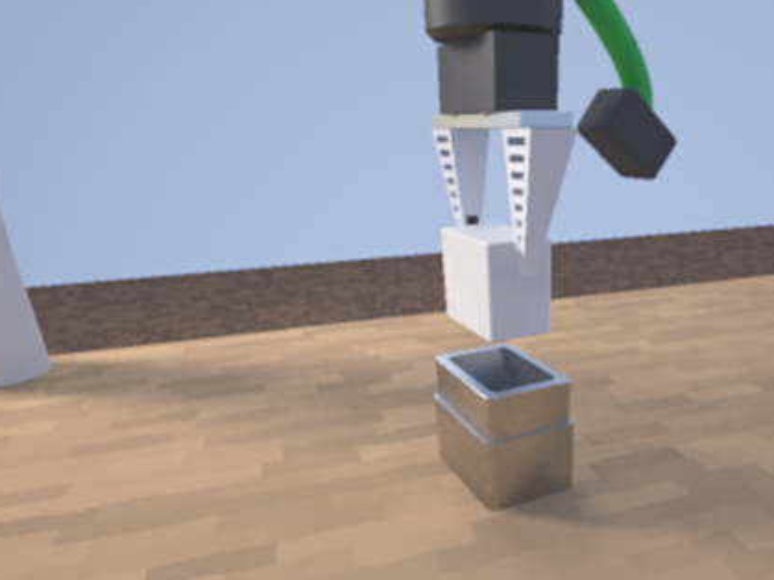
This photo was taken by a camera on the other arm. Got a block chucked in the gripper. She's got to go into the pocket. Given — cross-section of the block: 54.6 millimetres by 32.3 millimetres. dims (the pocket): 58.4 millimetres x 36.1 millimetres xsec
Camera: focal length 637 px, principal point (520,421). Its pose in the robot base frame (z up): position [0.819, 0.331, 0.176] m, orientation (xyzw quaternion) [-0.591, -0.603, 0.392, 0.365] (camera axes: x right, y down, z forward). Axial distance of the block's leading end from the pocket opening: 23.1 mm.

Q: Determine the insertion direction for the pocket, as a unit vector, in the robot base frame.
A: [0.00, 0.00, -1.00]
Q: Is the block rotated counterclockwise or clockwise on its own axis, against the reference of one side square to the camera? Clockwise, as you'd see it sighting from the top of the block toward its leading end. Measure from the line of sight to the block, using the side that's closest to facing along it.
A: counterclockwise
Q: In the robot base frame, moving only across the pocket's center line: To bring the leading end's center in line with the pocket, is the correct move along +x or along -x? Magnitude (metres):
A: Can't tell exactly from this view: somewhere between 0.0080 m -x and 0.0030 m +x. I'd look again from closer, or from another side.
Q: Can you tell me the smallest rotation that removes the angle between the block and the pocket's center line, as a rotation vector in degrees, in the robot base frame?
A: [0, 0, 0]
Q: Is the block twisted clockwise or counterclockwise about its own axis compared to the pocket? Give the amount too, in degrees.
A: 0°
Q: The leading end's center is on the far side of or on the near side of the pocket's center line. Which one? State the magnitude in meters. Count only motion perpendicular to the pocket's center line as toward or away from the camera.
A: Unclear from this view: probably between 0.0060 m to the near side and 0.0060 m to the far side. A closer look or another angle would help.
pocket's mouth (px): (499,367)
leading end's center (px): (496,323)
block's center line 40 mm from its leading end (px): (493,242)
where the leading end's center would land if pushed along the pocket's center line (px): (498,367)
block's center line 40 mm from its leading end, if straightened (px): (493,242)
